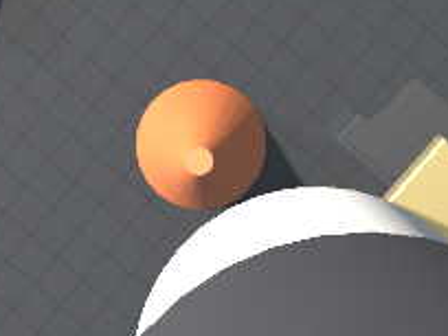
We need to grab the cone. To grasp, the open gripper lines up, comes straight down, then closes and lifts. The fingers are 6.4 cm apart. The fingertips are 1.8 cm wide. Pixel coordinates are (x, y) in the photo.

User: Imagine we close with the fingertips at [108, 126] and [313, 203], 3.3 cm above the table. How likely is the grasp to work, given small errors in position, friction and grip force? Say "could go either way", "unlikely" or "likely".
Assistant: likely
